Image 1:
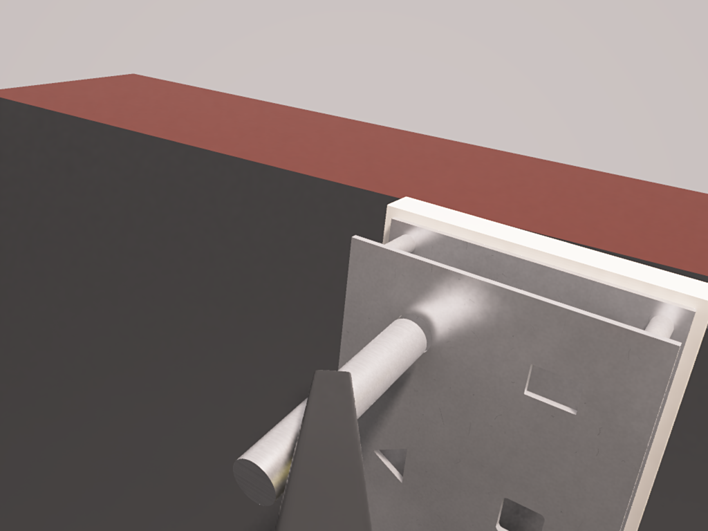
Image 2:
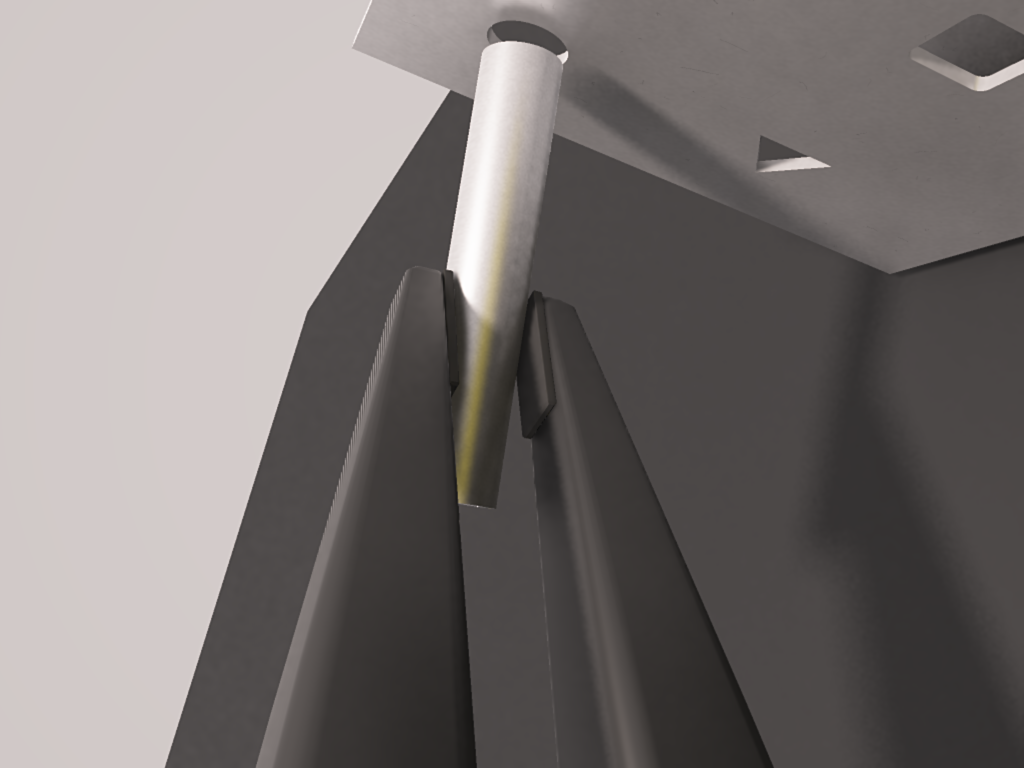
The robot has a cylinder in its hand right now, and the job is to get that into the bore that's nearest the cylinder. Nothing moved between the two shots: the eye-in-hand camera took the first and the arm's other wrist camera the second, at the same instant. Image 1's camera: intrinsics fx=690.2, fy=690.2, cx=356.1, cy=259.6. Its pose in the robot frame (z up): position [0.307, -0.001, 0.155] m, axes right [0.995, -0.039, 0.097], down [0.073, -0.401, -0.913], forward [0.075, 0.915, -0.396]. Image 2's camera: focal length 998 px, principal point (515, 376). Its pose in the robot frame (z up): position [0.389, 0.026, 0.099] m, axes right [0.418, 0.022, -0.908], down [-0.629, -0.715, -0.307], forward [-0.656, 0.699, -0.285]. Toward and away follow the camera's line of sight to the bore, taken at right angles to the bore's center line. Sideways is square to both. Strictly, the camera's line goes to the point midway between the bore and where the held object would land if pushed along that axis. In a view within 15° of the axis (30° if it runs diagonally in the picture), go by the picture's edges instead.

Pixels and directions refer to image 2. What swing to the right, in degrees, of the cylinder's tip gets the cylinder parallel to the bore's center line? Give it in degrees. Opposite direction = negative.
+7
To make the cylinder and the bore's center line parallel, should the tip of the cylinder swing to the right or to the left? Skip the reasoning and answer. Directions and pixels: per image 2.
right
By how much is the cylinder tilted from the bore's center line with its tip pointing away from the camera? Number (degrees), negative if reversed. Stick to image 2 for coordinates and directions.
-2
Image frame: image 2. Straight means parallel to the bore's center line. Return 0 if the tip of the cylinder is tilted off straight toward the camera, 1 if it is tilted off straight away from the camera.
0
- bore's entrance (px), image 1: (412, 334)
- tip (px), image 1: (407, 337)
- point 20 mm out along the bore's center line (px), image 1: (367, 368)
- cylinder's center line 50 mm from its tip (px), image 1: (269, 468)
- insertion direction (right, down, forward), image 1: [0.54, -0.28, 0.79]
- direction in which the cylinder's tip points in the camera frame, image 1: [0.56, -0.39, 0.73]
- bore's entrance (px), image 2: (527, 45)
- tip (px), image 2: (522, 61)
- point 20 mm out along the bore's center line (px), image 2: (483, 193)
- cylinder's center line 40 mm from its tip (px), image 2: (471, 381)
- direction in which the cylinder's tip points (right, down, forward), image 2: [0.15, -0.98, 0.15]
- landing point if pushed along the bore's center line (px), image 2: (527, 45)
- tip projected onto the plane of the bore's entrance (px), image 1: (412, 334)
